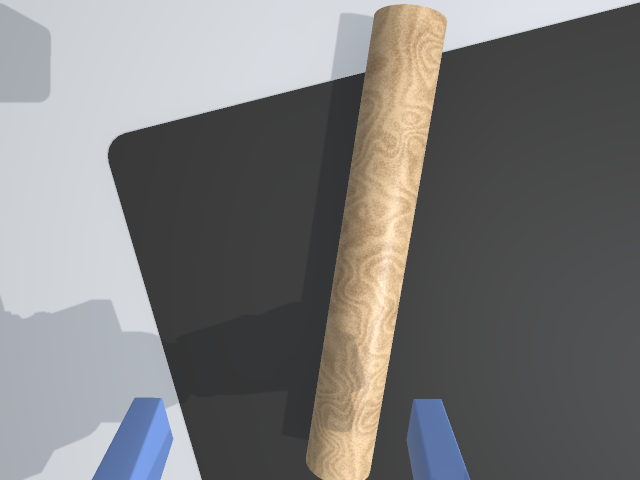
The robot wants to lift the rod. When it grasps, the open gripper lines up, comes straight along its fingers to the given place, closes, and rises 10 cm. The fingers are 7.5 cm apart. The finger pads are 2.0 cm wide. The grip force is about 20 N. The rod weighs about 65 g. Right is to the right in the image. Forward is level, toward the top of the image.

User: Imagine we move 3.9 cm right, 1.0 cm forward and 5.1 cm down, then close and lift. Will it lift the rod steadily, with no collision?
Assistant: Yes.

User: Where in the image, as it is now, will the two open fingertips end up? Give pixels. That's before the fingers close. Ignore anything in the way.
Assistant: [300, 334] and [477, 335]

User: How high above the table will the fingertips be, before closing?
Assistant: 0.9 cm
